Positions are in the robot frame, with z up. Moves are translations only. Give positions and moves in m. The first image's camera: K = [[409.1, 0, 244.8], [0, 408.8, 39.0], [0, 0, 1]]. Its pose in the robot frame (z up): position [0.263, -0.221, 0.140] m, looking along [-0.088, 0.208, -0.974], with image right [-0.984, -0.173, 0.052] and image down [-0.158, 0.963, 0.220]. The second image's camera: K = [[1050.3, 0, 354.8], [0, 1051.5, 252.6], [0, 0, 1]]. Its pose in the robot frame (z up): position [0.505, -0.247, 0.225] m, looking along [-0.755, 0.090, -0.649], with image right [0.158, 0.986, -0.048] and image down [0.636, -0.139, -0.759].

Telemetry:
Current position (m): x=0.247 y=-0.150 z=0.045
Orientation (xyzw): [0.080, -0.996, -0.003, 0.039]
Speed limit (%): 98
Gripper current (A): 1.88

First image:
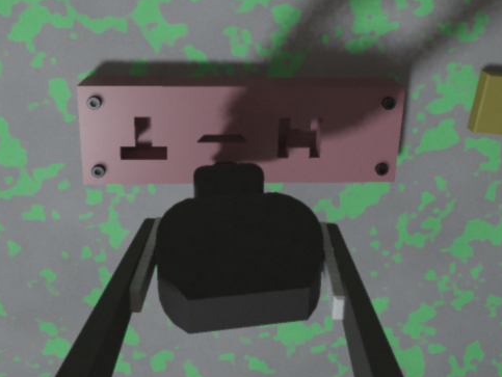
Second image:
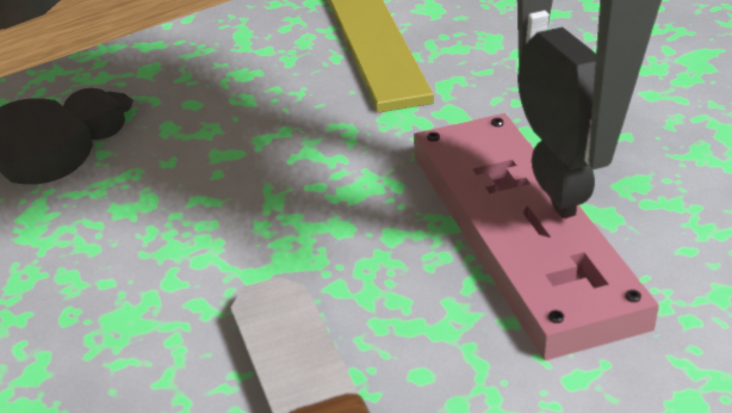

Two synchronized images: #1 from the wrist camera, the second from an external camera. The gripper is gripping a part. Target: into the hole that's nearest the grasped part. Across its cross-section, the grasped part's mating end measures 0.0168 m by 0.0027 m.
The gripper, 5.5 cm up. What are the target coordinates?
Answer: x=0.247 y=-0.150 z=0.100
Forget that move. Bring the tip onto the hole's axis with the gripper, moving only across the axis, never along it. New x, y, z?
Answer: x=0.249 y=-0.159 z=0.045
